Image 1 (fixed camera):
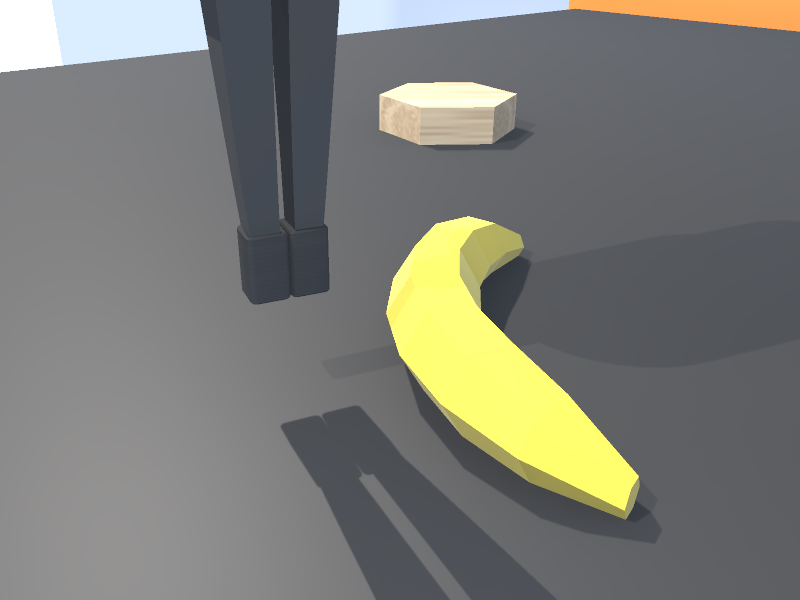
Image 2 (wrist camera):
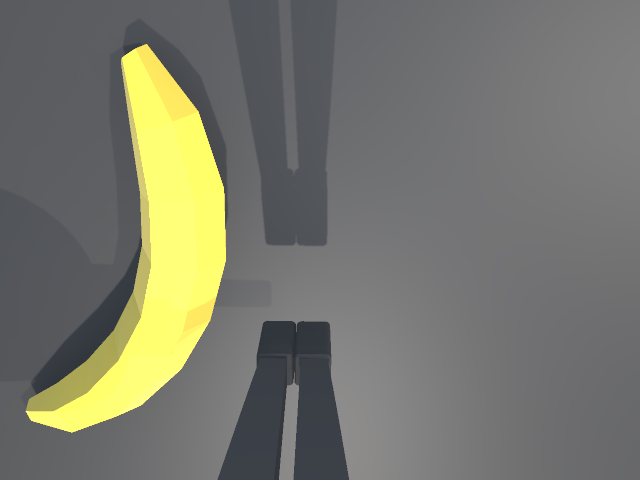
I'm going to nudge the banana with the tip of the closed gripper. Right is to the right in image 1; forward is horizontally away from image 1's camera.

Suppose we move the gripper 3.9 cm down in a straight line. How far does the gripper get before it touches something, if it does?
About 2.7 cm
